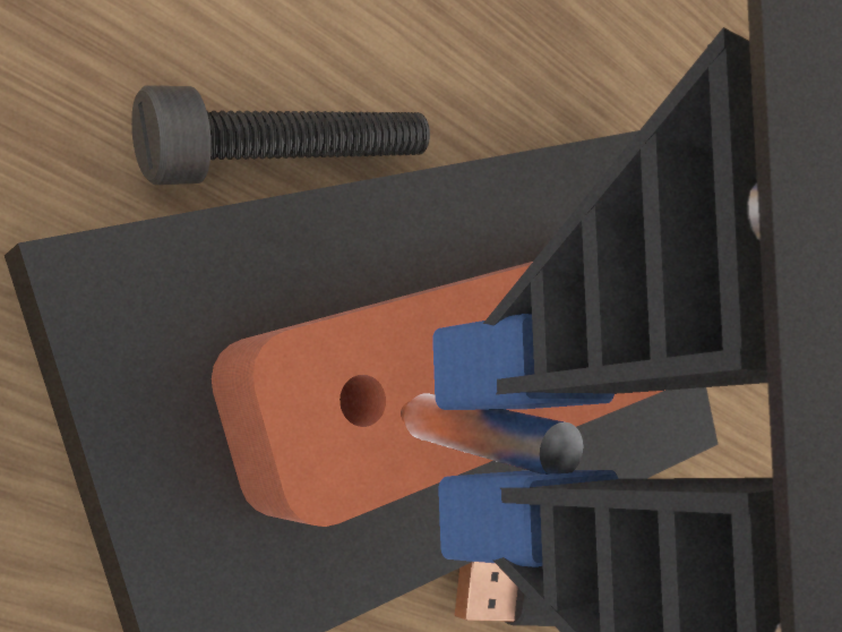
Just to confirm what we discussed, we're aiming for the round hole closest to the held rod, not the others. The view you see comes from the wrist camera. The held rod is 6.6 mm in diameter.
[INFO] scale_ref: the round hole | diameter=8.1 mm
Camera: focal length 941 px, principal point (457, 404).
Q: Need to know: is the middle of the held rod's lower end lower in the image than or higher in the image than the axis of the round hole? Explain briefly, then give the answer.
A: Leading end at (410, 412), round hole at (363, 400)
Gap along the axis ≈ 11.5 mm
Pushed straight in, it lands at (372, 413)
Its miss has a component of 12.9 px toward the bottom of the picture
Scale that way ≈ 6.48 px/mm
Offset = 12.9 / 6.48 = 2.0 mm
So: Lower
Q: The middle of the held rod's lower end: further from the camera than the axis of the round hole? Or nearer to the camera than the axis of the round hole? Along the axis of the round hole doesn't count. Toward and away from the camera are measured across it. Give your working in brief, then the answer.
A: Leading end at (410, 412), round hole at (363, 400)
Gap along the axis ≈ 11.5 mm
Pushed straight in, it lands at (372, 413)
Its miss has a component of 8.5 px further from the camera
Scale that way ≈ 5.7 px/mm
Offset = 8.5 / 5.7 = 1.5 mm
So: Further
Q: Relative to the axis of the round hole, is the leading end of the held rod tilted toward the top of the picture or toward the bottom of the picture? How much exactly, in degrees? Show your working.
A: Leading end at (410, 412)
30 mm back along its center line: (541, 445)
If it were straight, that would be at (542, 411)
The difference has a component of 34.0 px toward the bottom of the picture
At about 8.44 px/mm, that's 34.0 / 8.44 = 4.0 mm
Its back end leans asin(4.0 / 30) = 8° that way, so its leading end points toward the top of the picture
So: 8° up
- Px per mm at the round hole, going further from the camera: 5.7
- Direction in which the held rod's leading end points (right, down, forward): [-0.56, -0.12, 0.82]
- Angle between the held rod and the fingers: 14°
